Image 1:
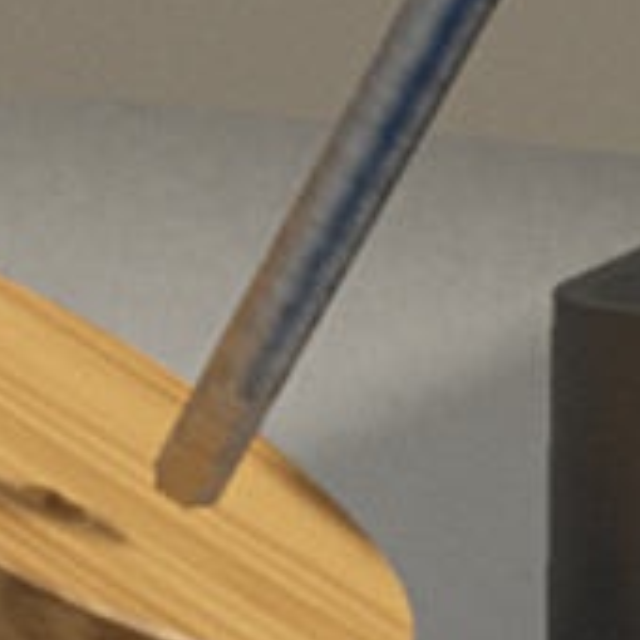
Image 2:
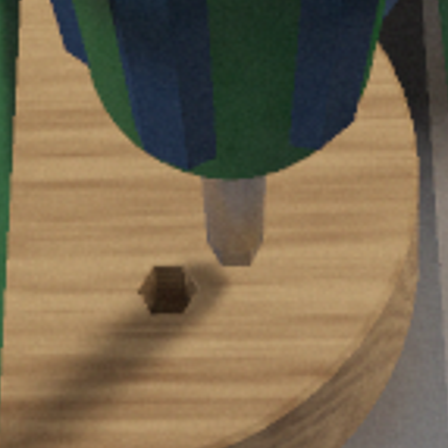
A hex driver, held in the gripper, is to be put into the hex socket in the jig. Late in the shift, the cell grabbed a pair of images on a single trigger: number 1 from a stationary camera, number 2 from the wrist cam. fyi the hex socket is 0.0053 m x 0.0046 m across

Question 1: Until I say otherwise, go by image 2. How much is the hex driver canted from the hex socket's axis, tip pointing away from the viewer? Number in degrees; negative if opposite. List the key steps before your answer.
If it were straight, the hex driver would be seen about 29° from end-on
It's seen about 8° from end-on
Its rear end leans 29 - 8 = 21° toward the viewer, so its tip points away from the viewer
Final answer: 21
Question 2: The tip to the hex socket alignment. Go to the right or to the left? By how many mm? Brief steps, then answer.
Tip at [235, 241], hex socket at [167, 288]
Gap along the axis ≈ 4.8 mm
Pushed straight in, it lands at [238, 268]
Its miss has a component of 72.2 px to the right
Scale that way ≈ 11.26 px/mm
Offset = 72.2 / 11.26 = 6.4 mm
Final answer: Left, 6.4 mm
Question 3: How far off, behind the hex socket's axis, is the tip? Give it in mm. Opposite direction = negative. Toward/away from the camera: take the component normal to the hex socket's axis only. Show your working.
Image 2: tip at [235, 241], hex socket at [167, 288]
Image 1: tip at [183, 487], hex socket at [58, 502]
Let g be the gap along the axis, d the offset away from image 2's camera, and s the offset to the right in image 2
s ≈ 6.4 mm
In image 2 it looks 3.0 mm out along the axis: 0.47 g + 0.88 d - 0.03 s = 3.0
In image 1 it looks 4.8 mm out along the axis: 0.96 g + 0.3 d - 0.02 s = 4.8
Solving: g = 4.8 mm, d = 1.1 mm
Final answer: 1.1
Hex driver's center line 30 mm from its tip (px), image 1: [375, 137]
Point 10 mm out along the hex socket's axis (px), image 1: [132, 371]
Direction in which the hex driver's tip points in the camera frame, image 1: [-0.36, 0.69, 0.63]
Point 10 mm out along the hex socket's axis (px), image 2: [159, 232]
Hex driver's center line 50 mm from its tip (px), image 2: [232, 134]
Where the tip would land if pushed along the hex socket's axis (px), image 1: [147, 549]
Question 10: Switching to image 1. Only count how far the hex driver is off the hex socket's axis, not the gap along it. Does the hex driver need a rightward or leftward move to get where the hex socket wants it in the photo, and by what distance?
Leftward, 6.5 mm
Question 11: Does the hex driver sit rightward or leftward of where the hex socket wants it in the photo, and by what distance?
Rightward, 6.5 mm
